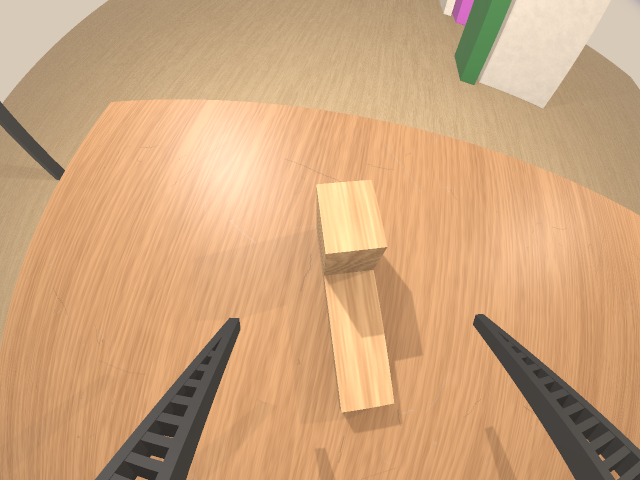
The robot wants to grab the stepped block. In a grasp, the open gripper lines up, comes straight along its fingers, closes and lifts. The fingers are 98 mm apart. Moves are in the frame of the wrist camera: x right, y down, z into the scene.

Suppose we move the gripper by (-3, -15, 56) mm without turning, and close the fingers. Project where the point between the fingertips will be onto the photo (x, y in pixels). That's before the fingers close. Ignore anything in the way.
(345, 272)

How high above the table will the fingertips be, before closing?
23 mm

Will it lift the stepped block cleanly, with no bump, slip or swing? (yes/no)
no

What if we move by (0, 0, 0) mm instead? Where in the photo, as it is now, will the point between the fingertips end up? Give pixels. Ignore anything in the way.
(363, 326)

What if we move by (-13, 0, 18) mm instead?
(328, 315)

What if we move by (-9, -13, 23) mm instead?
(337, 285)

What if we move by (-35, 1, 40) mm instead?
(286, 305)
